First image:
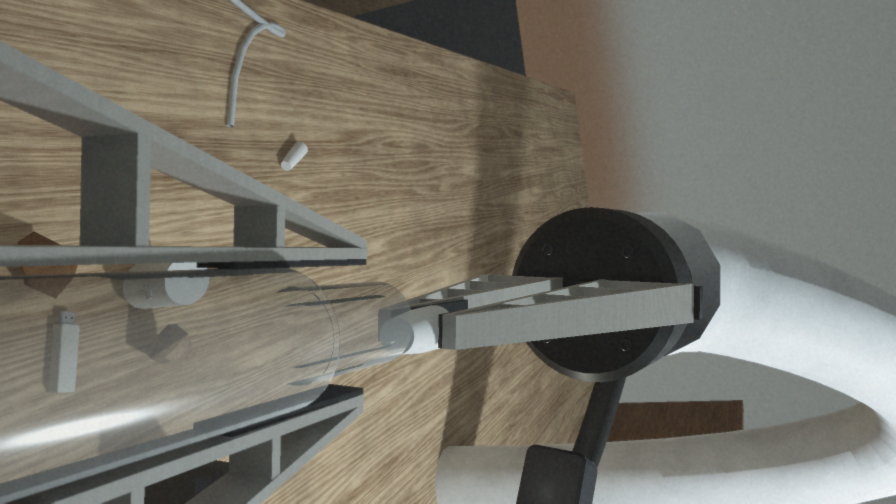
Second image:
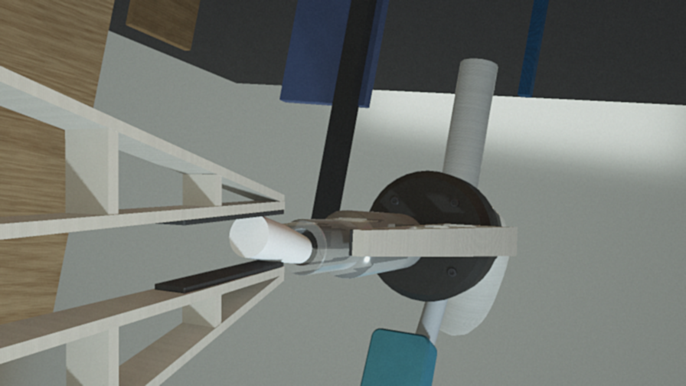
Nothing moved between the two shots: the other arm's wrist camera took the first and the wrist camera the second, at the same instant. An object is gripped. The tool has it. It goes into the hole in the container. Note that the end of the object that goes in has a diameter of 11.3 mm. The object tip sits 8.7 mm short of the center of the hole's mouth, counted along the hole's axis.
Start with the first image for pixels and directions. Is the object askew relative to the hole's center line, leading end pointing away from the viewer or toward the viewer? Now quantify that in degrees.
toward, 9 degrees

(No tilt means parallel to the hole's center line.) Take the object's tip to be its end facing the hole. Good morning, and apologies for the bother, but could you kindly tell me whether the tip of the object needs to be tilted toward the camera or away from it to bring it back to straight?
Away

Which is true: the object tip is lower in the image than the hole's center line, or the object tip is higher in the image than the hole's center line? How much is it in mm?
lower, 4.0 mm

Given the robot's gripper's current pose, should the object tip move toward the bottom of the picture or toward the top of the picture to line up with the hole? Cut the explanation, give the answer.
up
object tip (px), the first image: [396, 336]
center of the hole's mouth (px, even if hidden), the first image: [377, 322]
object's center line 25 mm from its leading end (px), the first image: [428, 328]
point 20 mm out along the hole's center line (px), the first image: [419, 315]
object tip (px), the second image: [299, 249]
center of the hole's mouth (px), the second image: [301, 247]
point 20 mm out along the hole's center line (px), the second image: [268, 249]
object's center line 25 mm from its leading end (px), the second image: [257, 237]
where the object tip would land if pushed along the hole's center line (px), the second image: [312, 248]
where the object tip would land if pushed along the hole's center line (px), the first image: [378, 340]
